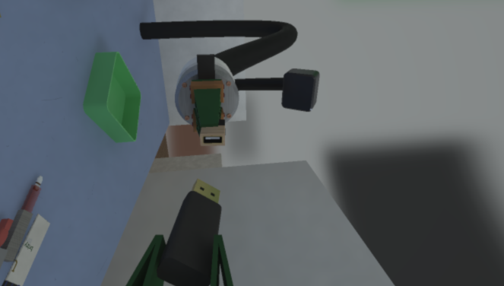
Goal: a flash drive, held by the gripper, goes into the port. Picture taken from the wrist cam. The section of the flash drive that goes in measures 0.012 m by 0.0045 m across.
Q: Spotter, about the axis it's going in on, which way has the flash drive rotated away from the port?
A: Clockwise
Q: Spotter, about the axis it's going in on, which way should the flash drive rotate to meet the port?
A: Counterclockwise
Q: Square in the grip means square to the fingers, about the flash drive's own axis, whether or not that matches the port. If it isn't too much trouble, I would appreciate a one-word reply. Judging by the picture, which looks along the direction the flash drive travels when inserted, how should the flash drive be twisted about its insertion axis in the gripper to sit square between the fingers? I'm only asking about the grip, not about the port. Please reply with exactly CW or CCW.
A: CCW
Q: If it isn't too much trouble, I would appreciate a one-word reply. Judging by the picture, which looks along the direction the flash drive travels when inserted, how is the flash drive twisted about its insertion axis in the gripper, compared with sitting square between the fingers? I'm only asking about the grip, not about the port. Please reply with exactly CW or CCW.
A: CW
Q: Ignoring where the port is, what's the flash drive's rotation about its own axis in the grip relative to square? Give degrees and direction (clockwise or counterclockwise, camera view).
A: 30.8° clockwise
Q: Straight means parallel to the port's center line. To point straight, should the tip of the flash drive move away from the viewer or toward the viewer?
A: toward
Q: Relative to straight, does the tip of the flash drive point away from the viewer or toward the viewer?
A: away
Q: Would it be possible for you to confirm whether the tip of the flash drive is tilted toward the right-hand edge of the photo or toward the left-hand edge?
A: It is tilted toward the right-hand edge.
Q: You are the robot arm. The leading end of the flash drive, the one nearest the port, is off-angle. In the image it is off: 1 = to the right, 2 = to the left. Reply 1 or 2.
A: 1
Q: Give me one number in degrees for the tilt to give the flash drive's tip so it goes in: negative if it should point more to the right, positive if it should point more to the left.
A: +4.9°
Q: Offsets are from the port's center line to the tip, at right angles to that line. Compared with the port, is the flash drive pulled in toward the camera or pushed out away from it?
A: Pulled in
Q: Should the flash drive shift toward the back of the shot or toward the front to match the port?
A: Toward the back
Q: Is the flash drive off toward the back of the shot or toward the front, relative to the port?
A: Toward the front
